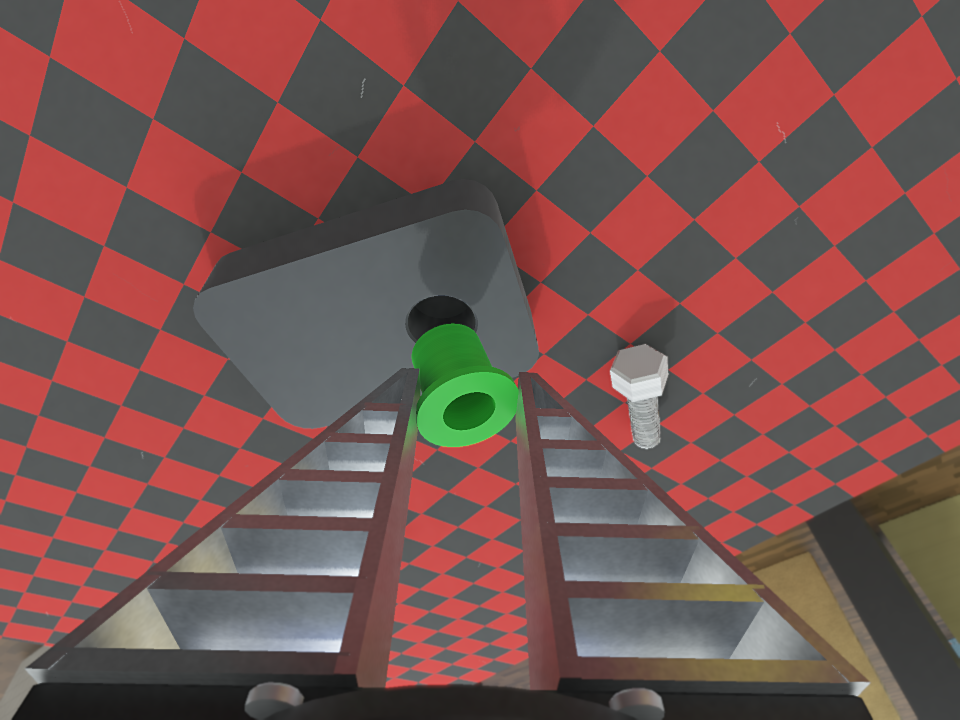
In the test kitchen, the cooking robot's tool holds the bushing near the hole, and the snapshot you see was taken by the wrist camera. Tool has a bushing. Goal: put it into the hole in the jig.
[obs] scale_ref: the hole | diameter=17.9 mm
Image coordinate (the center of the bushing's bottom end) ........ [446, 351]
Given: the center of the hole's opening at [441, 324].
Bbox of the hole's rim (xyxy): [407, 297, 475, 350]
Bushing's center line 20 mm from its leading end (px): [468, 409]
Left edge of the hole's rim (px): [407, 324]
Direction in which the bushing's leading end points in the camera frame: [-0.30, -0.65, 0.70]
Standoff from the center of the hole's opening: 11.5 mm
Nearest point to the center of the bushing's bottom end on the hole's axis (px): [441, 353]
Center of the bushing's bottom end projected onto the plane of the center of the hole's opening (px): [446, 323]

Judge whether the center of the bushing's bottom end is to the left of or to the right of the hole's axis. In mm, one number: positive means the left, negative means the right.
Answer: -1.1

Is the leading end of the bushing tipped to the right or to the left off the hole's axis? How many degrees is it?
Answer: Left, 14°

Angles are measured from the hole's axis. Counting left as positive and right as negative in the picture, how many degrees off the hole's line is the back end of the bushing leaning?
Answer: -14°
